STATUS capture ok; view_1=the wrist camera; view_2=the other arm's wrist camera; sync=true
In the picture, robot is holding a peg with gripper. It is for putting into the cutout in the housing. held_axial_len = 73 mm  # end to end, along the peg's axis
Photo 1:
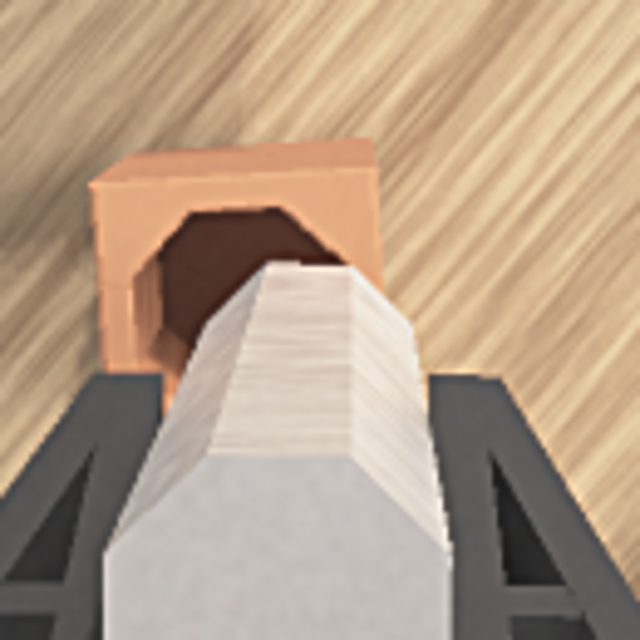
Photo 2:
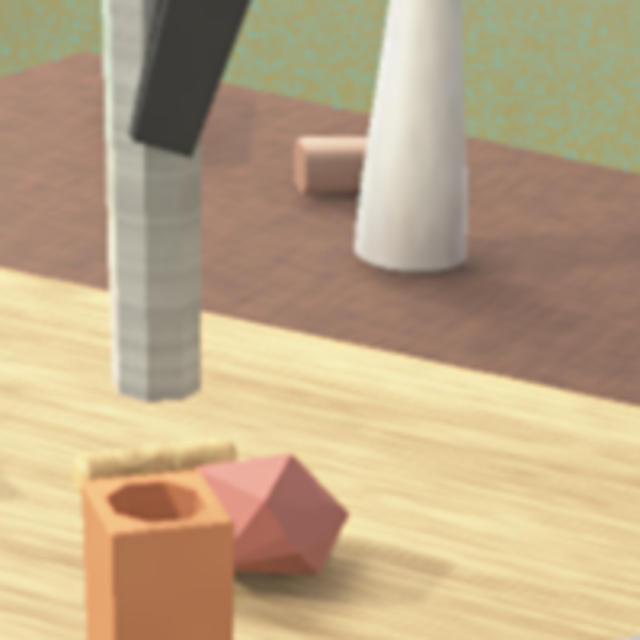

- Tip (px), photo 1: (309, 366)
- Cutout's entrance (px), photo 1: (241, 317)
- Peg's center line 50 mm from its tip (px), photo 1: (291, 512)
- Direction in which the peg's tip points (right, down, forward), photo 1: [-0.03, -0.10, 0.99]
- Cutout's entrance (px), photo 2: (156, 500)
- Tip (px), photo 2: (156, 386)
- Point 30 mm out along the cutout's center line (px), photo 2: (154, 311)
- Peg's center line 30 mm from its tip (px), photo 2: (154, 185)
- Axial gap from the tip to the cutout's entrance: 16.6 mm
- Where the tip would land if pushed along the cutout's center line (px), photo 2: (158, 487)
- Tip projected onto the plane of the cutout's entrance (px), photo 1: (313, 334)
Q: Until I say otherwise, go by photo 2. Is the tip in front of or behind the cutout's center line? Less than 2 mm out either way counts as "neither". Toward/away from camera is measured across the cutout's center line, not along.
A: Behind
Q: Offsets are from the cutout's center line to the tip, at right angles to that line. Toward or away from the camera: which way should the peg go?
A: Toward the camera
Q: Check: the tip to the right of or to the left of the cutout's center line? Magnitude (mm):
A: Right, 0.2 mm
